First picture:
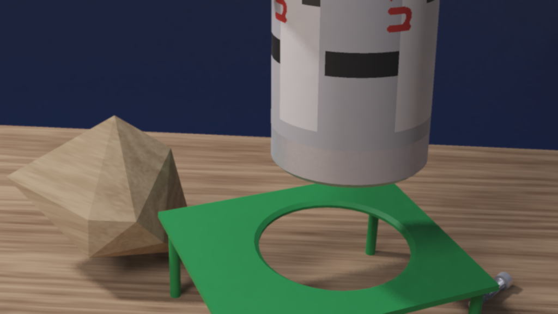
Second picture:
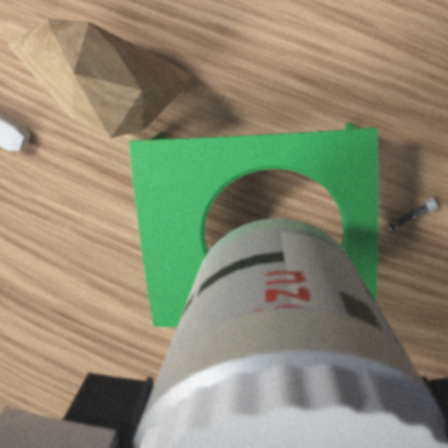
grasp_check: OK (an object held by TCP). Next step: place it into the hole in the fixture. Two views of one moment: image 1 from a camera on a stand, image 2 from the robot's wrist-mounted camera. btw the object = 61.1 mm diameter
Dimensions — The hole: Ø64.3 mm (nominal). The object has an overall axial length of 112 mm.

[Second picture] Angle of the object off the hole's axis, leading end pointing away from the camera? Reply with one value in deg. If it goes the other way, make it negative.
6.3

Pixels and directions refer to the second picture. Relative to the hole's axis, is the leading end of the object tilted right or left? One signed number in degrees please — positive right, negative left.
-0.9

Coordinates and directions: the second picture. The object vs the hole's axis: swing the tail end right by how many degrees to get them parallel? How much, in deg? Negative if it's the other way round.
-0.9

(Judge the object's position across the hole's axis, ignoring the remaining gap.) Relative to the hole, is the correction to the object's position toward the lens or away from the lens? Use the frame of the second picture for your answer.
Toward the lens
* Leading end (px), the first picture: (348, 158)
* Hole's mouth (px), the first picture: (334, 242)
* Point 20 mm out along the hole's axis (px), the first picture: (337, 201)
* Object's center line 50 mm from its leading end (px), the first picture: (353, 33)
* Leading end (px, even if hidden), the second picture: (276, 293)
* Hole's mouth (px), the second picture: (274, 236)
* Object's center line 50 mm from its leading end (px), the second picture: (282, 359)
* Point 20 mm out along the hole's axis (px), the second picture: (274, 254)
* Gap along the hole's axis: 43.4 mm
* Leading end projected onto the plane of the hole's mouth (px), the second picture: (274, 248)
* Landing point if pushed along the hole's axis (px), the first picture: (341, 250)
